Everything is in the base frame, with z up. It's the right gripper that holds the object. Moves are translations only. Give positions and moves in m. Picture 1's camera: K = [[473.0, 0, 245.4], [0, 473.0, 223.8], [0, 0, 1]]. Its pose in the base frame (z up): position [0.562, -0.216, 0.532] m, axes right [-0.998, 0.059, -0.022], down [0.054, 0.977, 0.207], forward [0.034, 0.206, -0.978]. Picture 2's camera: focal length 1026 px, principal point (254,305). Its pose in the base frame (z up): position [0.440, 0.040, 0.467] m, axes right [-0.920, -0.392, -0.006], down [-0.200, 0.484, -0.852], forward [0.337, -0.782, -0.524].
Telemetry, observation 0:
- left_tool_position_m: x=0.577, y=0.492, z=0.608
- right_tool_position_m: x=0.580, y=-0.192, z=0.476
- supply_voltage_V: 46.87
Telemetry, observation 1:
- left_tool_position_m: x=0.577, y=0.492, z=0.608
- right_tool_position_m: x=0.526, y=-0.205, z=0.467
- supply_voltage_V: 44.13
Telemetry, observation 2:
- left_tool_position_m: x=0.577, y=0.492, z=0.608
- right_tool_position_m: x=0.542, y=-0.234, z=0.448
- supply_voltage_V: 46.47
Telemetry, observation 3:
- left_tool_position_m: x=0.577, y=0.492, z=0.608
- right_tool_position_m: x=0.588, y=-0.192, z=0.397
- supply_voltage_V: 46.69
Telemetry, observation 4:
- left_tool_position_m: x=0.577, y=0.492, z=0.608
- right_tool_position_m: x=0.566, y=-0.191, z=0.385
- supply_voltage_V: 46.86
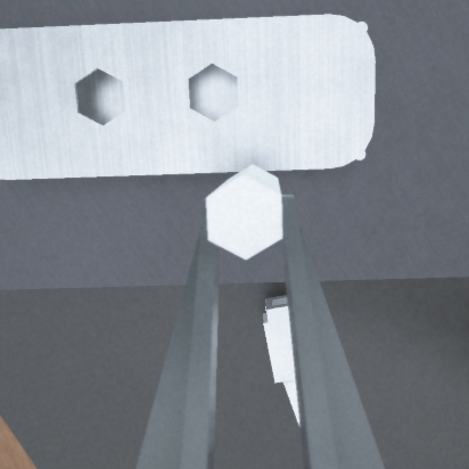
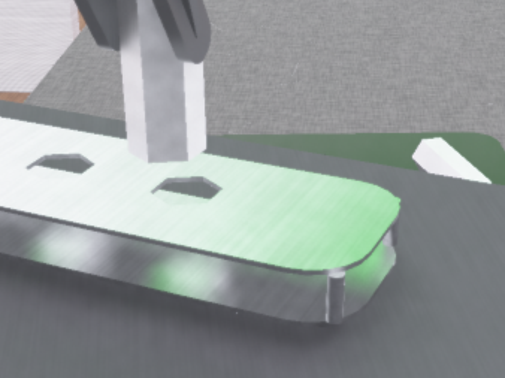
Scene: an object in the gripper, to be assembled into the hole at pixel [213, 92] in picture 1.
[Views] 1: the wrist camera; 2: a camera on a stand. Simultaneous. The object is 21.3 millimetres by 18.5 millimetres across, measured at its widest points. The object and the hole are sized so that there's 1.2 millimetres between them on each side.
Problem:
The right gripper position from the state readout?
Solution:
x=0.566, y=-0.191, z=0.385

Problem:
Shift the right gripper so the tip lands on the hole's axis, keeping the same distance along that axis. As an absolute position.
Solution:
x=0.581, y=-0.230, z=0.385

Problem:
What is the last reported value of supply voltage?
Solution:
46.86 V

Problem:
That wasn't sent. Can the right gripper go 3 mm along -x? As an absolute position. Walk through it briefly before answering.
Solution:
Now at x=0.566, y=-0.191, z=0.385
Move by x=-0.003, y=0.000, z=0.000
x: 0.566 - 0.003 = 0.563
y: -0.191 + 0.000 = -0.191
z: 0.385 + 0.000 = 0.385
Answer: x=0.563, y=-0.191, z=0.385
